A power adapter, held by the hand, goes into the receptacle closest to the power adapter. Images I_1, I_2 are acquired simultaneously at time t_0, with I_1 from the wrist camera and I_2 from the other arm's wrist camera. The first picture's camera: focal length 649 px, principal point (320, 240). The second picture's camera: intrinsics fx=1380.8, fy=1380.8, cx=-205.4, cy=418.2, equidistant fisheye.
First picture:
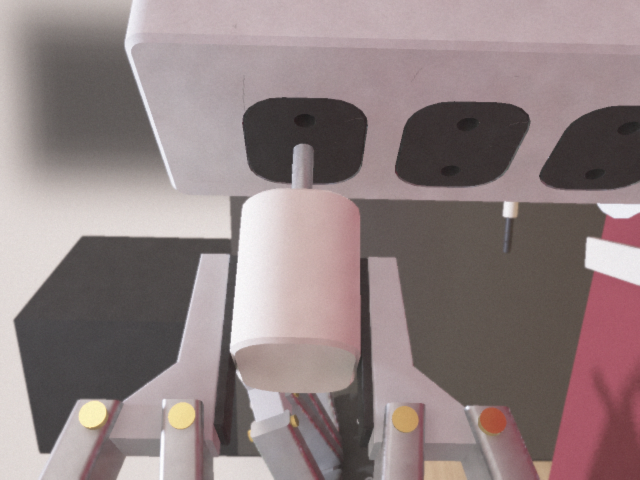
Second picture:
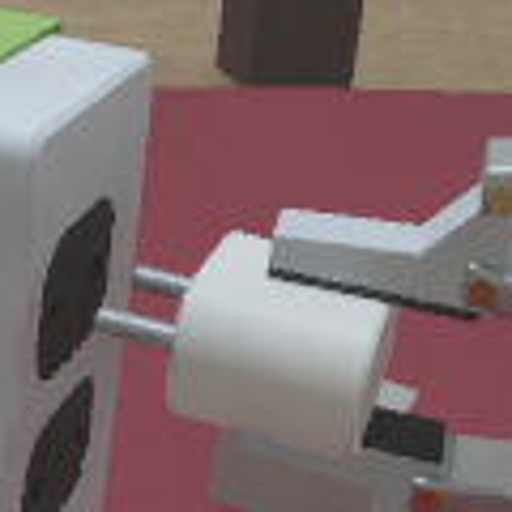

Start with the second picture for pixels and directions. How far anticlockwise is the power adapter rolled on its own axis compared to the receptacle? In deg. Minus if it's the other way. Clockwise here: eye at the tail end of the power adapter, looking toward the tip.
0

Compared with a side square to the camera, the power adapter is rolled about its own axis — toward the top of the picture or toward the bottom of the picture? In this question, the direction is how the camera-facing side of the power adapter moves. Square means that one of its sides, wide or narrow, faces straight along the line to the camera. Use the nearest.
Down

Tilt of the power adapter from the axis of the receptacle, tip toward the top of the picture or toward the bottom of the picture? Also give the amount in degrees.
Down, 1°

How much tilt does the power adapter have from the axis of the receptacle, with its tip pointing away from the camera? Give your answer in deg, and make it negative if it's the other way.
0
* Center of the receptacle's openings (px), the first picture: (304, 145)
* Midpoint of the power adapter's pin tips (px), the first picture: (303, 171)
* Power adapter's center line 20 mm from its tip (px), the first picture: (300, 250)
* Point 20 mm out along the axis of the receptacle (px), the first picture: (303, 220)
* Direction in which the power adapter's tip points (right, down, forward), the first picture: [0.02, -0.89, 0.45]
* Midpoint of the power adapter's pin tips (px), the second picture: (116, 297)
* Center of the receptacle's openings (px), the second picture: (77, 287)
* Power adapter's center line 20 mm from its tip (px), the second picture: (227, 325)
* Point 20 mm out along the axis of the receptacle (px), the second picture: (186, 316)
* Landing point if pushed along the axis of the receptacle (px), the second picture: (77, 287)
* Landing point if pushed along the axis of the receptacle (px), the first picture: (304, 145)
